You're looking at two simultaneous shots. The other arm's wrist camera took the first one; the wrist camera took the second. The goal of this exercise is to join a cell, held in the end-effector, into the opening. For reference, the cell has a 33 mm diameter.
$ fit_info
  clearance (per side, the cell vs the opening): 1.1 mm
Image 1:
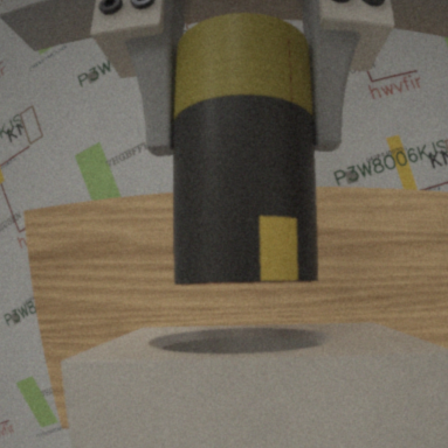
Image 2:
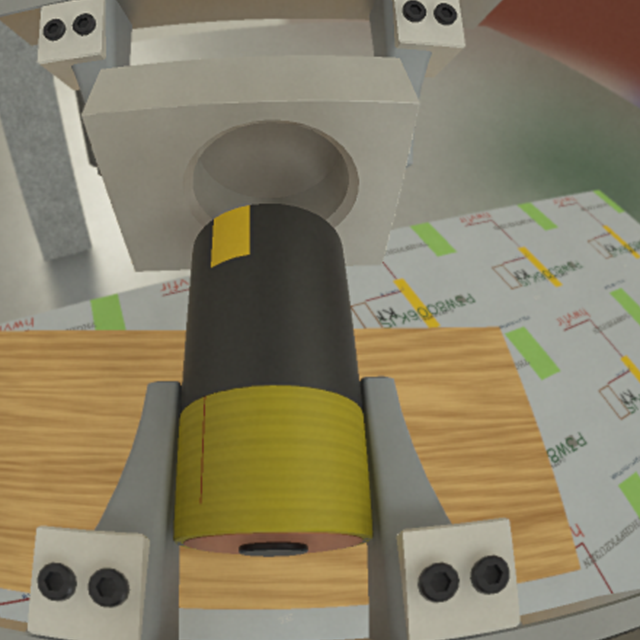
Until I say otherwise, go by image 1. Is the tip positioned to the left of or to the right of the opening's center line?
right

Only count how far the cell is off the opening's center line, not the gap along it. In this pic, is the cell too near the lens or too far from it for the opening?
Too far

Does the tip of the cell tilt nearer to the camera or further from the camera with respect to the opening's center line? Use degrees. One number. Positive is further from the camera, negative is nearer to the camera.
0
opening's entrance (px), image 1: (241,338)
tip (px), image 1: (246,283)
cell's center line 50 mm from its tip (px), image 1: (243,84)
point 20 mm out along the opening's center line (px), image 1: (238,243)
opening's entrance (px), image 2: (271,191)
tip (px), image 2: (267,255)
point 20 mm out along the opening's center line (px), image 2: (273,261)
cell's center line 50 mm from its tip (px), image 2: (272,483)
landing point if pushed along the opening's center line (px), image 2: (266,217)
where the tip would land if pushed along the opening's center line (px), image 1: (247,333)

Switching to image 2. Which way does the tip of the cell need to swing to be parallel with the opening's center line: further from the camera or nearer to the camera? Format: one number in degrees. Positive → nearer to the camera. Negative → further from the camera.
0
